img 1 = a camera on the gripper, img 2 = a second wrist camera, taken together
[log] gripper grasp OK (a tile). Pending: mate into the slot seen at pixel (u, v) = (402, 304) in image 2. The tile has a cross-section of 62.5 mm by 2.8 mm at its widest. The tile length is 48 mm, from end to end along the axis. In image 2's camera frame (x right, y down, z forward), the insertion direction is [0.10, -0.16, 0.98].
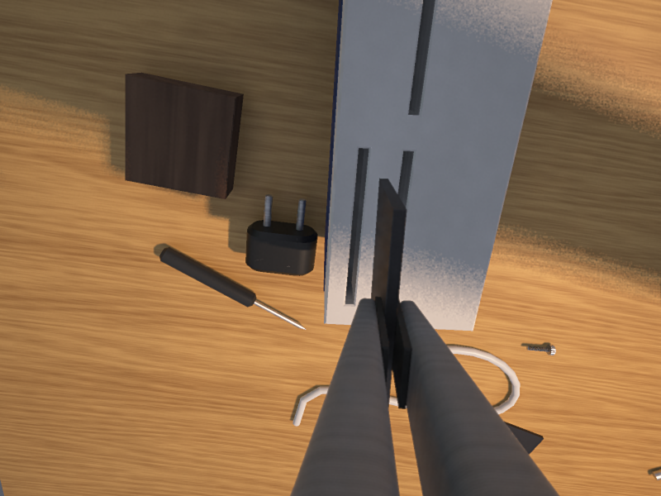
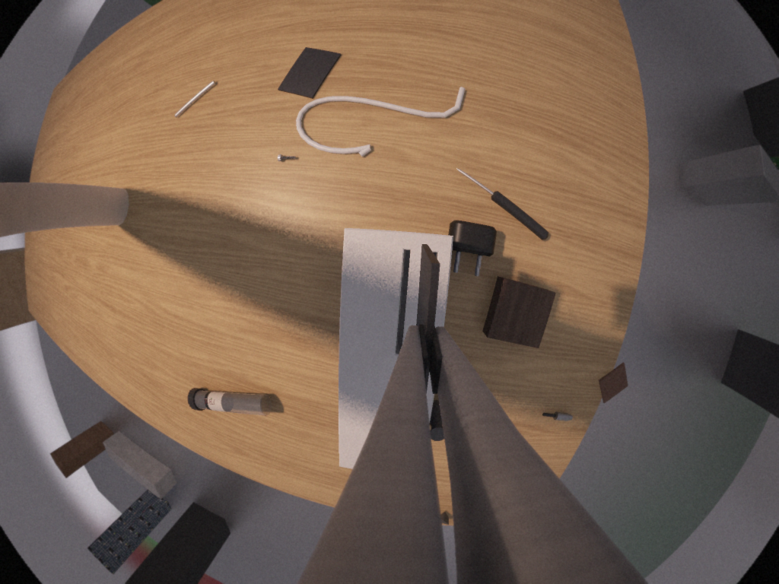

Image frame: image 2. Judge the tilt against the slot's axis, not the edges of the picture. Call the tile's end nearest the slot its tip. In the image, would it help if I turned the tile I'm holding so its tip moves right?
Yes
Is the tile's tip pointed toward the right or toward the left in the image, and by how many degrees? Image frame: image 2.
Toward the left, 3°
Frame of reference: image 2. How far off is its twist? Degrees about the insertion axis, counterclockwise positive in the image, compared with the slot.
+2
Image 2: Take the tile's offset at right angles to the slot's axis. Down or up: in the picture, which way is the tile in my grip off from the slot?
up
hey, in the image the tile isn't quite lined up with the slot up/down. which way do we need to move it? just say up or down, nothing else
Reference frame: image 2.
down
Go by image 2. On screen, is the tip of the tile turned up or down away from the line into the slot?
up
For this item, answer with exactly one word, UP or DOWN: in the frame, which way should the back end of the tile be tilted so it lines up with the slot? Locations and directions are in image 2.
UP
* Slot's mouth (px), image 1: (397, 235)
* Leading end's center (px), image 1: (376, 272)
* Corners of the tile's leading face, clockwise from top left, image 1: (379, 178), (388, 178), (374, 355), (366, 355)
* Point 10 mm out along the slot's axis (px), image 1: (401, 246)
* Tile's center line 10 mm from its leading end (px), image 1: (378, 283)
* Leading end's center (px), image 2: (420, 306)
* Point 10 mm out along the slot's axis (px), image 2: (401, 307)
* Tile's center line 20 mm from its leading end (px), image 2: (422, 322)
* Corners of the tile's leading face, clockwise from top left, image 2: (421, 243), (427, 244), (418, 360), (413, 360)
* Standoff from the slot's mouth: 22.7 mm
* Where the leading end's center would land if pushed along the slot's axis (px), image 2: (420, 298)
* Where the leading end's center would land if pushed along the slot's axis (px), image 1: (370, 244)
